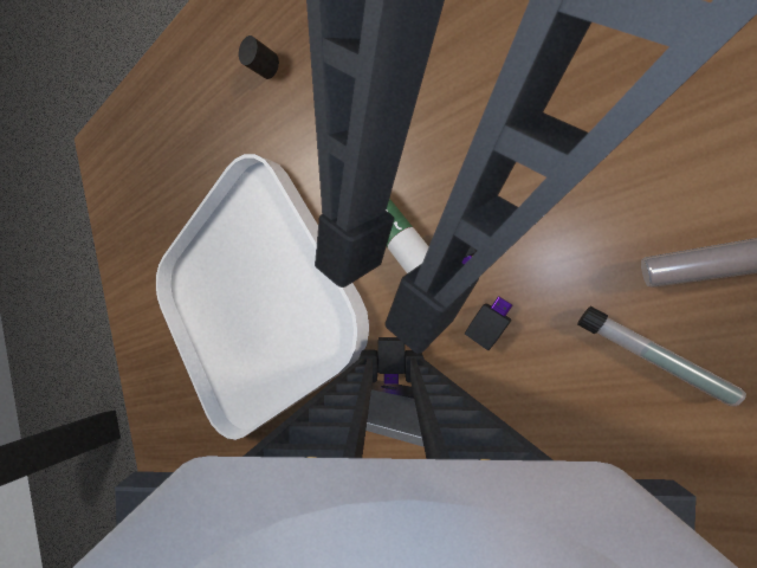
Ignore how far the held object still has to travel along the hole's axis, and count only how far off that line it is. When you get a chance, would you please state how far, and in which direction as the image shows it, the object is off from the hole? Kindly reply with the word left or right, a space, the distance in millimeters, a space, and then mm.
right 1.4 mm
